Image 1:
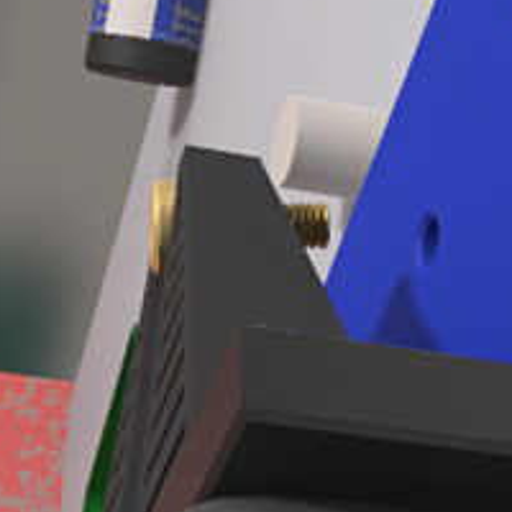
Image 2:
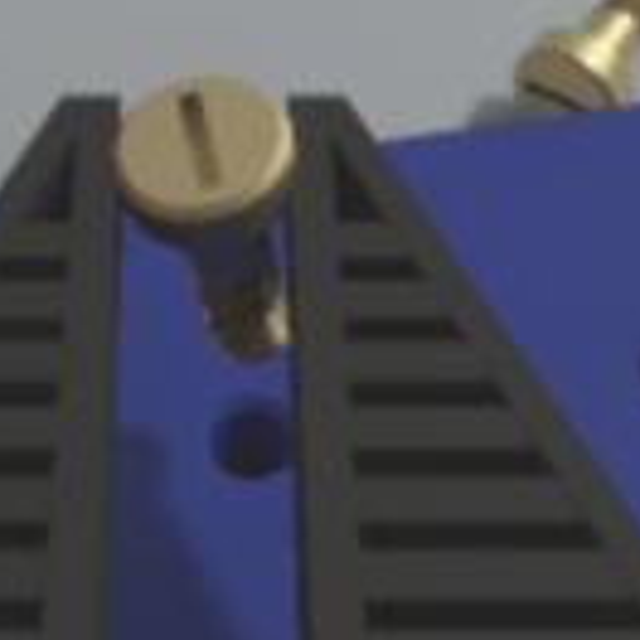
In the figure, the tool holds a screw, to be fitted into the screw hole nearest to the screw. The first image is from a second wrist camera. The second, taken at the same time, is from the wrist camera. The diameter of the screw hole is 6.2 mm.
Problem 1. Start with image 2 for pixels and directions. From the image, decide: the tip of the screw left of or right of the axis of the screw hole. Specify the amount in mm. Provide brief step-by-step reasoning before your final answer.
Tip at (253, 327), screw hole at (250, 437)
Gap along the axis ≈ 13.2 mm
Pushed straight in, it lands at (250, 437)
Its miss has a component of 0.0 px left
Scale that way ≈ 13.51 px/mm
Offset = 0.0 / 13.51 = 0.0 mm
So: 0.0 mm
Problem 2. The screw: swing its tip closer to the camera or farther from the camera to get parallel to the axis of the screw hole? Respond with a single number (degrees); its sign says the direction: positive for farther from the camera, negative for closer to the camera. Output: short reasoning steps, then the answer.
Tip at (253, 327)
20 mm back along its center line: (203, 154)
If it were straight, that would be at (258, 133)
The difference has a component of 18.7 px closer to the camera
At about 11.84 px/mm, that's 18.7 / 11.84 = 1.6 mm
Its tail end leans asin(1.6 / 20) = 5° that way, so its tip points farther from the camera
So: -5
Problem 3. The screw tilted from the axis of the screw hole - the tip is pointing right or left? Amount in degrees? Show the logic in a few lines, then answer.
Tip at (253, 327)
20 mm back along its center line: (203, 154)
If it were straight, that would be at (258, 133)
The difference has a component of 54.0 px left
At about 15.92 px/mm, that's 54.0 / 15.92 = 3.4 mm
Its tail end leans asin(3.4 / 20) = 10° that way, so its tip points right
So: 10 degrees right
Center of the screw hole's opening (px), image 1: (426, 242)
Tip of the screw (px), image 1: (325, 225)
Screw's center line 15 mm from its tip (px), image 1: (205, 227)
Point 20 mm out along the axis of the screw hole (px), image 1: (273, 217)
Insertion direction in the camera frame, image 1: [0.97, 0.18, 0.16]
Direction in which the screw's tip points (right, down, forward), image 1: [1.00, 0.00, 0.10]
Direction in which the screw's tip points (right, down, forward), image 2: [0.17, 0.67, 0.72]
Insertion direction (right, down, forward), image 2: [0.00, 0.74, 0.68]
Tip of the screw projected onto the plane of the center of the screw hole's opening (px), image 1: (426, 242)
